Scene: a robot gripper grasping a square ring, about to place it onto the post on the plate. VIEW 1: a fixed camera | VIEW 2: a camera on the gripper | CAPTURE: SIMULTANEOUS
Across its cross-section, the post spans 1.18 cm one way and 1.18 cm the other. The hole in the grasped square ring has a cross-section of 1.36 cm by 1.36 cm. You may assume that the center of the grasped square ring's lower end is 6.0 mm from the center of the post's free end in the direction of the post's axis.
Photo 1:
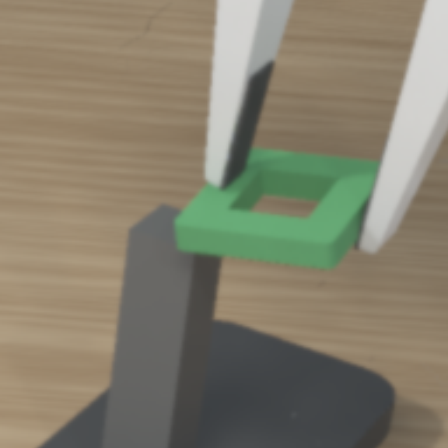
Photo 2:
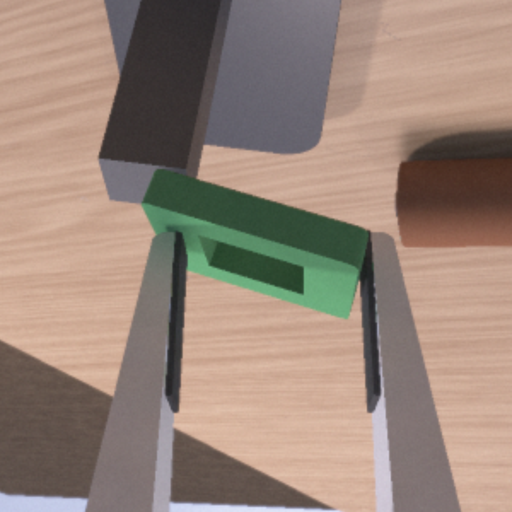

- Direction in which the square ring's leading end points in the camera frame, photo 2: [0.31, -0.87, 0.39]
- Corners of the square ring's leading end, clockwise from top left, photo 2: (153, 165), (370, 228), (357, 288), (182, 235)
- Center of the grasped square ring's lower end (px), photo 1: (286, 219)
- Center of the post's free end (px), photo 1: (178, 226)

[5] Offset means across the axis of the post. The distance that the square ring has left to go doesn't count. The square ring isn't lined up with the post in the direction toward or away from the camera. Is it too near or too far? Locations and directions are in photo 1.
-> Too near

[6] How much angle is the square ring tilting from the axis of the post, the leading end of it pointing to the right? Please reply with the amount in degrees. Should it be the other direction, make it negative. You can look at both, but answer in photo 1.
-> 12.9

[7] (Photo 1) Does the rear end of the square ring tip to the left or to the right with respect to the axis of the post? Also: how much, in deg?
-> Left, 12.9°

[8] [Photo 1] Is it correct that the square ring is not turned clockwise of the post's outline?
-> Yes

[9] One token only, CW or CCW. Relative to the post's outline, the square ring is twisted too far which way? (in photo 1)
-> CCW
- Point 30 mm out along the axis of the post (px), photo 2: (95, 404)

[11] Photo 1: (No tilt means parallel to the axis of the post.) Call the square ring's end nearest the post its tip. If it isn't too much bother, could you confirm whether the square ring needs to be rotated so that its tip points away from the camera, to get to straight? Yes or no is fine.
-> No

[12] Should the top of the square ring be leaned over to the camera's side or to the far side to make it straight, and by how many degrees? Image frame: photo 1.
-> To the far side, 3.5 degrees.
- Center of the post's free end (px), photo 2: (146, 185)
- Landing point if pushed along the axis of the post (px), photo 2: (270, 192)
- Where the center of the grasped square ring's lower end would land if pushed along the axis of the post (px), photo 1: (281, 253)
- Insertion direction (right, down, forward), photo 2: [0.12, -0.84, 0.53]
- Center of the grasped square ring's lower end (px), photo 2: (264, 232)
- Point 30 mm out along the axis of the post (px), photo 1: (201, 54)

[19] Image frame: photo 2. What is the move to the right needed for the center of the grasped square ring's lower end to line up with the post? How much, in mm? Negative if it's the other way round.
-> -16.8

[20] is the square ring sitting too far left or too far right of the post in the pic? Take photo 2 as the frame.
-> too far right

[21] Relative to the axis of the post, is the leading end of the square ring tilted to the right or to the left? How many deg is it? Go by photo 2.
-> Right, 9.6°

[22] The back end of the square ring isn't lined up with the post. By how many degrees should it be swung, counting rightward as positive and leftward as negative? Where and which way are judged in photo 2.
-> +9.6°
